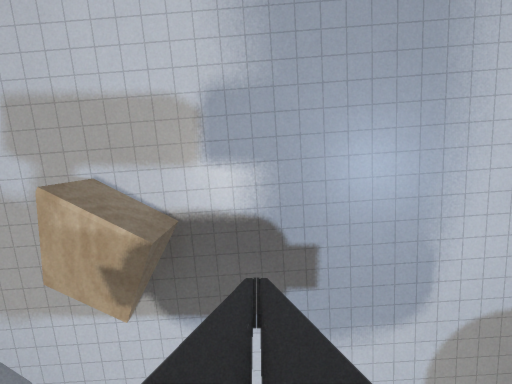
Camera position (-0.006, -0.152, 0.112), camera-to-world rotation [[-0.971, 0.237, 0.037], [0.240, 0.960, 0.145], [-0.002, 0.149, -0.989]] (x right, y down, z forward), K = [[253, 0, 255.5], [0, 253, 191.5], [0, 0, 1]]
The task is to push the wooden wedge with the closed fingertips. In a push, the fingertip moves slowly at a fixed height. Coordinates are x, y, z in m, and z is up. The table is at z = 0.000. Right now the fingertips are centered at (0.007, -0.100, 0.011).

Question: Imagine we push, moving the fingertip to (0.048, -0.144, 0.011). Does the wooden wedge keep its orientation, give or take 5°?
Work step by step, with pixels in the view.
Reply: The push goes from (256, 282) to (132, 205).
In the view, it goes mostly left.
The center of mass is at (105, 245).
The push's line passes above the center of mass.
Pushing left, above the center of mass, turns it counterclockwise.
Answer: No

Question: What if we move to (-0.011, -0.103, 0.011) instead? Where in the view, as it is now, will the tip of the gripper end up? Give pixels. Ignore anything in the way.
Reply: (296, 265)

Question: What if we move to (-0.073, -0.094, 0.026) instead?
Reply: (477, 268)
